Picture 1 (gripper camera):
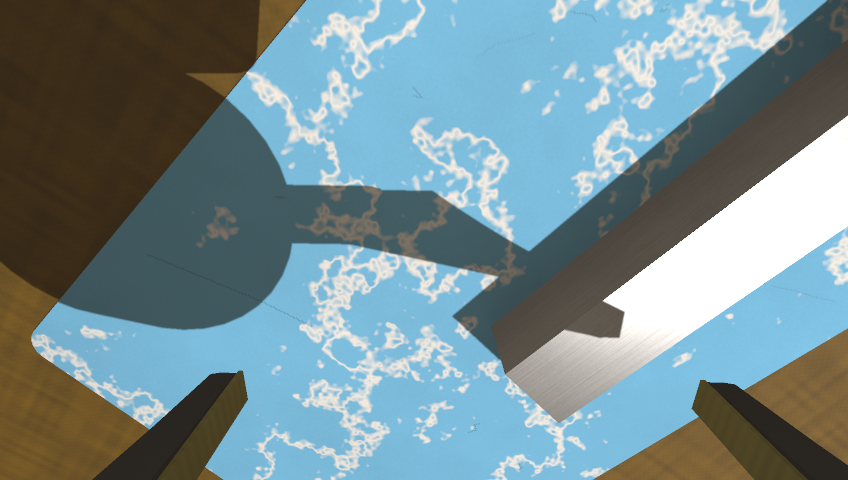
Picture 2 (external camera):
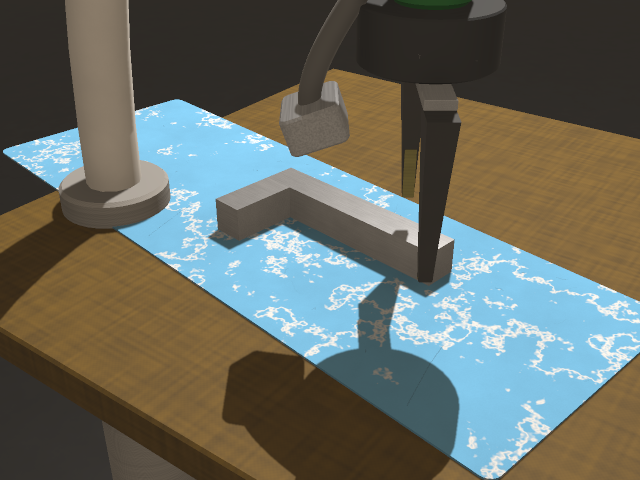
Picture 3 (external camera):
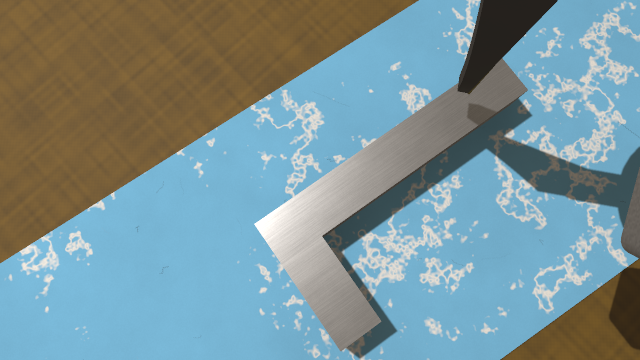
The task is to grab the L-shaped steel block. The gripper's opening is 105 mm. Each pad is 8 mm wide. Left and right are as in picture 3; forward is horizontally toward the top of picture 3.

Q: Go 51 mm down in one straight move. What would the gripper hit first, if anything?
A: The L-shaped steel block
